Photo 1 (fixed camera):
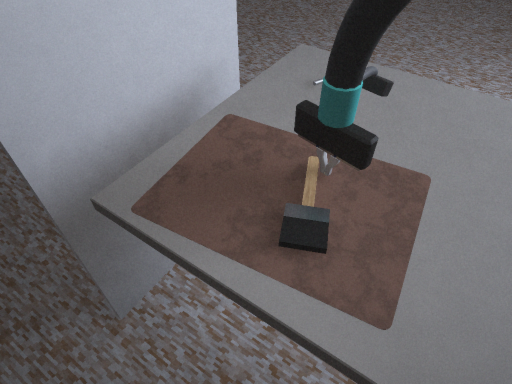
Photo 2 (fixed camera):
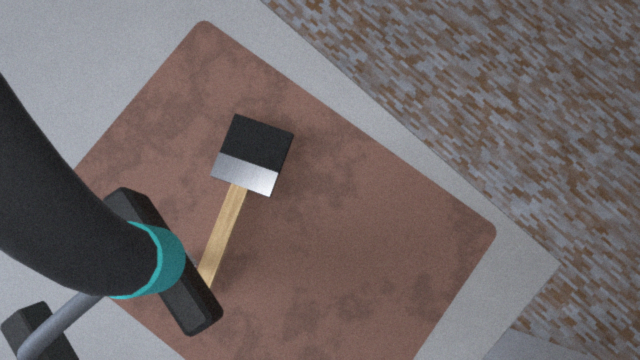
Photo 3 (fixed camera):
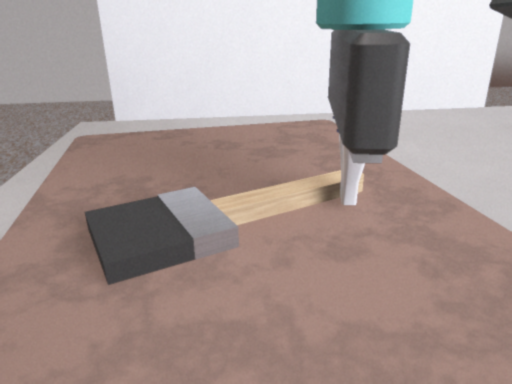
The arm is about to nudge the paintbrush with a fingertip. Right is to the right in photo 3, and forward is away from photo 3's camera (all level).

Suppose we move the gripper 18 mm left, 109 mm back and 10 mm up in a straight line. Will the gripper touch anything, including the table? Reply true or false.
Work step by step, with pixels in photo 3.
Path of the gripper's tip: (347, 199) to (359, 288)
Height above the table: 4 mm to 14 mm
Nothing is in the way.
Answer: false
